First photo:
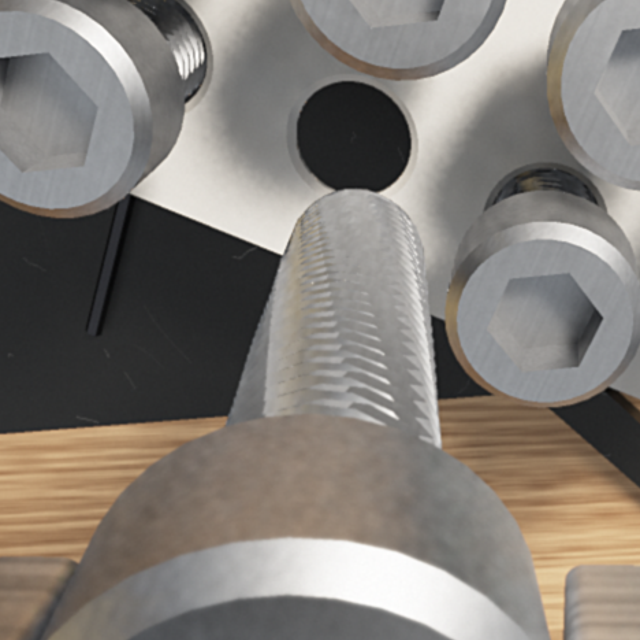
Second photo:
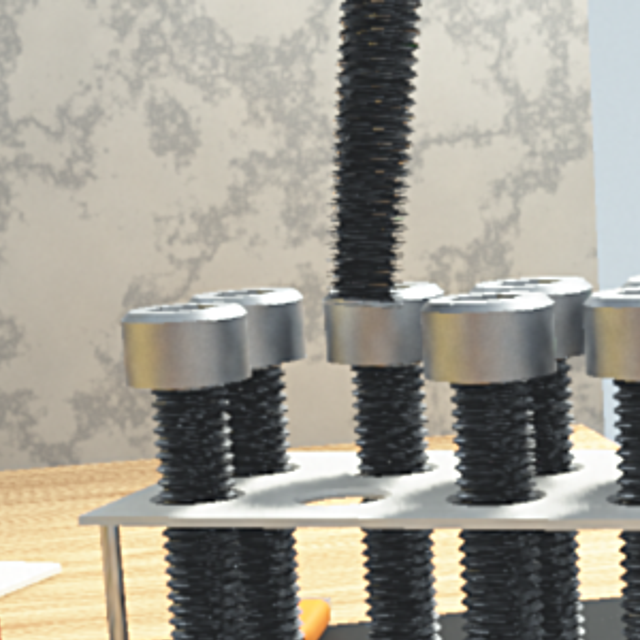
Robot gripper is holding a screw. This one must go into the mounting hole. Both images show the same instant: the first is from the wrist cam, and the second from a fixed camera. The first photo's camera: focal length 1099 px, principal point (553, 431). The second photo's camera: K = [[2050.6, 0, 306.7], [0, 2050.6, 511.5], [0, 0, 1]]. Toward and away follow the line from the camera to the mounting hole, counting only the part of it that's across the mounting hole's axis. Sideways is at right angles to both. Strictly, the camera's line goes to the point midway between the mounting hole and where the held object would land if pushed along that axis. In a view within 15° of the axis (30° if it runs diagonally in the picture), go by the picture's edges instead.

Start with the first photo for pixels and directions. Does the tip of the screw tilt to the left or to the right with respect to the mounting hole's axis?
left

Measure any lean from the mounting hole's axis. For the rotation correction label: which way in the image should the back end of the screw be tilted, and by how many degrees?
Left, 4°

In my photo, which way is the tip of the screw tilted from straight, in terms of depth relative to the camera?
Away from the camera

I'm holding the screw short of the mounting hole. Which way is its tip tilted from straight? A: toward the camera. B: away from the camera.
B
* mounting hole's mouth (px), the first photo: (352, 142)
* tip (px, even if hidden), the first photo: (356, 252)
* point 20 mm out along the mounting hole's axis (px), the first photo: (334, 172)
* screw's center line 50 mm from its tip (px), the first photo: (343, 373)
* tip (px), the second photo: (362, 306)
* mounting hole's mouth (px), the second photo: (342, 496)
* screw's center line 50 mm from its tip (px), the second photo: (375, 92)
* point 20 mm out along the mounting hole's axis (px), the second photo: (337, 415)
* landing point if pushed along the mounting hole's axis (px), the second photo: (374, 497)
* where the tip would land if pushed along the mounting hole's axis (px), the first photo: (394, 167)

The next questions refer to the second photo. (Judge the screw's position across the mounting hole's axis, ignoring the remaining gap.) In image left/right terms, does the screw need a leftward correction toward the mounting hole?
Yes

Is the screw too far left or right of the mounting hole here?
right
